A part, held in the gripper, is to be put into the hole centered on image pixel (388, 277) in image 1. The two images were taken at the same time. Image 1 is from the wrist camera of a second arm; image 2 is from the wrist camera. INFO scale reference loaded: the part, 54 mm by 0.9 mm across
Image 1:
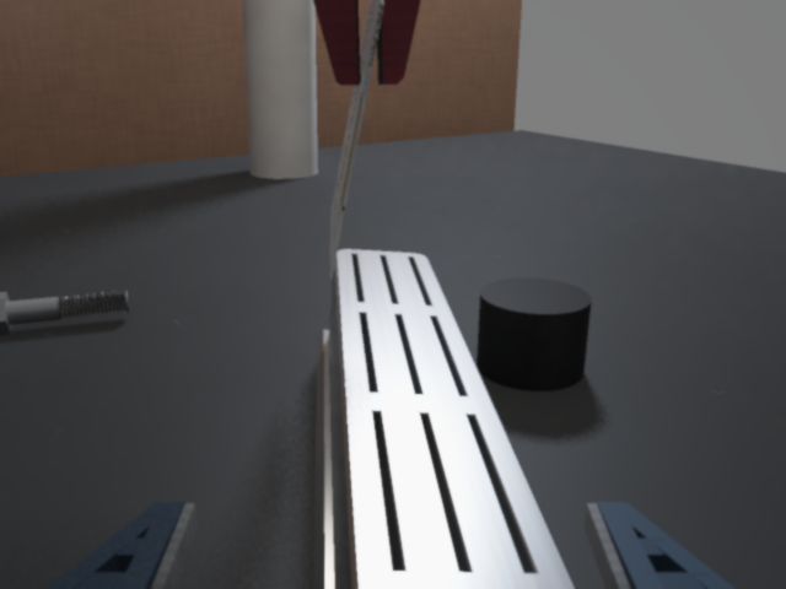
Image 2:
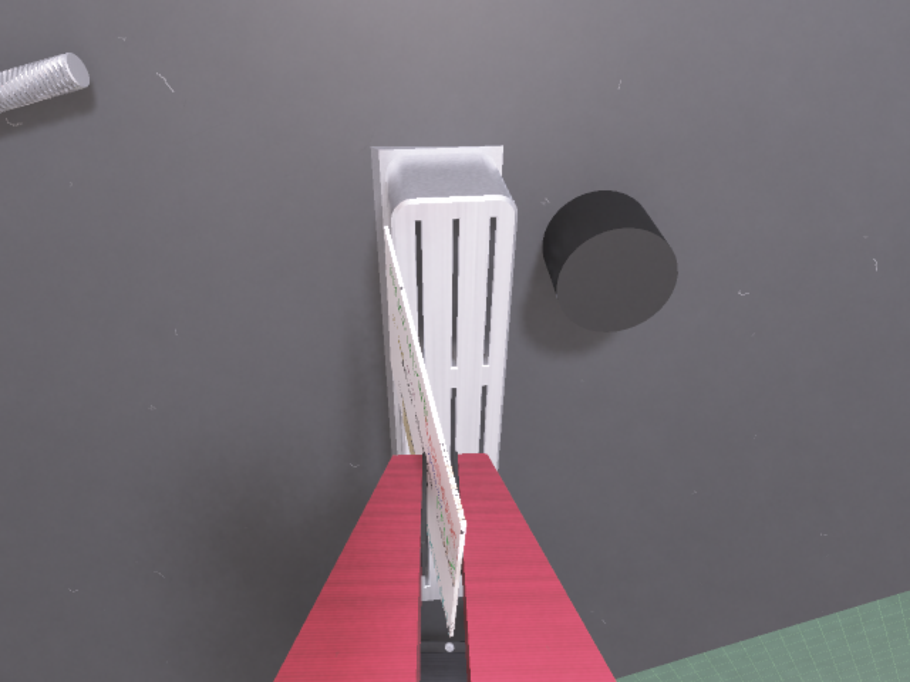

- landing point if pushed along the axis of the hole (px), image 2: [387, 284]

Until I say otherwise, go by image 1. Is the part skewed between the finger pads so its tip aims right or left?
left
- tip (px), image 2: [389, 302]
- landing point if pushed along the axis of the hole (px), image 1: [329, 267]
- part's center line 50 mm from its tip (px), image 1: [356, 104]

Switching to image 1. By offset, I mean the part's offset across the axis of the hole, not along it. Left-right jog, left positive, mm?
-21.1 mm

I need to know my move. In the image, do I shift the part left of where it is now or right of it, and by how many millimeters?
Right of it, 21.1 mm

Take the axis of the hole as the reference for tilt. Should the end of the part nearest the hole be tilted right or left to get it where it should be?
right

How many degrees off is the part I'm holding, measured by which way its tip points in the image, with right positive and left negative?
-6.6°
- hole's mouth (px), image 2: [455, 300]

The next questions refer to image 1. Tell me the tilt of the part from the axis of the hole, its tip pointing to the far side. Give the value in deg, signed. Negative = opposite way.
9.6
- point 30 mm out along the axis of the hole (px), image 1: [396, 193]

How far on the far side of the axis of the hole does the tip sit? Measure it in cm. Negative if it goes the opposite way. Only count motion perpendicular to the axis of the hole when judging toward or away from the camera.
0.55
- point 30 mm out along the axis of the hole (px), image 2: [469, 358]
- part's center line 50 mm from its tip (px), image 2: [422, 442]
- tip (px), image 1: [331, 242]

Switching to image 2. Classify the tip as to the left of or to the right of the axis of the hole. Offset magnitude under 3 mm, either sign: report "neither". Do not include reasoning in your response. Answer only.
left

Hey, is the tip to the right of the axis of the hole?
no
